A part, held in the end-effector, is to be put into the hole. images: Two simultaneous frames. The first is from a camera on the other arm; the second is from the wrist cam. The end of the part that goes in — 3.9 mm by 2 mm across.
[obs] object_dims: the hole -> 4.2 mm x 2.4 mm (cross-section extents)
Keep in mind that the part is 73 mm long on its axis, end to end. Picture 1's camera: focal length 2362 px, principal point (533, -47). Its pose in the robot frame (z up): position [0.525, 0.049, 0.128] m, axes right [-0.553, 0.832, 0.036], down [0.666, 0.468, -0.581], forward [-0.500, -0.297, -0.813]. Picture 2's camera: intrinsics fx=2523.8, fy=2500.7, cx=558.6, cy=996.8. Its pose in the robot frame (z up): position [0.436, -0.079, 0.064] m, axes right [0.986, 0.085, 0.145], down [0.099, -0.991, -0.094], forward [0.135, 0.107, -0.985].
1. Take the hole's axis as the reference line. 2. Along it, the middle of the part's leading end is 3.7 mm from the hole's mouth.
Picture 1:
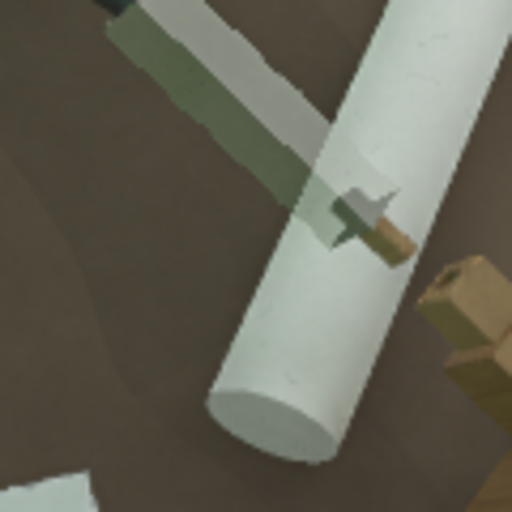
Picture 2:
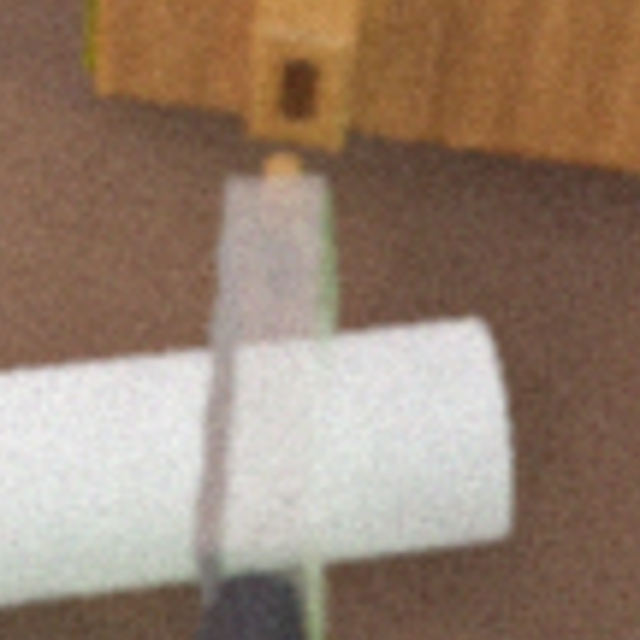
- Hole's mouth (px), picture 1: (446, 279)
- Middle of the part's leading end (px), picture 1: (404, 258)
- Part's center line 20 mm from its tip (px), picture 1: (260, 119)
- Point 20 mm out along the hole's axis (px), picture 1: (300, 138)
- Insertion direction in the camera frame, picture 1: [0.69, 0.70, 0.17]
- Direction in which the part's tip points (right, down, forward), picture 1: [0.69, 0.70, 0.21]
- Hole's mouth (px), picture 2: (299, 92)
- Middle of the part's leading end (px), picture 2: (287, 183)
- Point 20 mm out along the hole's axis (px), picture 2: (276, 305)
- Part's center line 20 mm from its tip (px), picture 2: (271, 395)
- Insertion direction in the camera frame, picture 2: [0.00, -0.80, 0.60]
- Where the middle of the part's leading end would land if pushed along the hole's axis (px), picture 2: (290, 146)
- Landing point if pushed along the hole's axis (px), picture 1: (430, 283)
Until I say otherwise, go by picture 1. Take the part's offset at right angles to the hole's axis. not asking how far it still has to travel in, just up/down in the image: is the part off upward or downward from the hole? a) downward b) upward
a
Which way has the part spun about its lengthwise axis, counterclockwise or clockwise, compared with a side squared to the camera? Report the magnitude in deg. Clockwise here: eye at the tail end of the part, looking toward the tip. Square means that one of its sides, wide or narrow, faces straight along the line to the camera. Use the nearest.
Can't tell exactly from this view: probably between 1.0° clockwise and 49.0° counterclockwise. A closer look or another angle would help.
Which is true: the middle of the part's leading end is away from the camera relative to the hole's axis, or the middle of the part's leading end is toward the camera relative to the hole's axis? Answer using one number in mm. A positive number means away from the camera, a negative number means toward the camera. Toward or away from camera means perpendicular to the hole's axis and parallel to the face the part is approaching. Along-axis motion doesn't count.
3.5
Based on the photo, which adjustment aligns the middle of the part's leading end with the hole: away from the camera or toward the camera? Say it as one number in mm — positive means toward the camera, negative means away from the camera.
3.5
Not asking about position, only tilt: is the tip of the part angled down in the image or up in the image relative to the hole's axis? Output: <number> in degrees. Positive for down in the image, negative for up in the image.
-0.3
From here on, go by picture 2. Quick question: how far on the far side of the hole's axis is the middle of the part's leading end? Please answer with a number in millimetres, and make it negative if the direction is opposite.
3.7
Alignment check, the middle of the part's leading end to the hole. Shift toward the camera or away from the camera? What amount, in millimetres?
3.7 mm toward
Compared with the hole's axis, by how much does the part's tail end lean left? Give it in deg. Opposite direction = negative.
-1.1
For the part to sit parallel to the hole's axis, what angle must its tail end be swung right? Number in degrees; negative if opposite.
-1.1
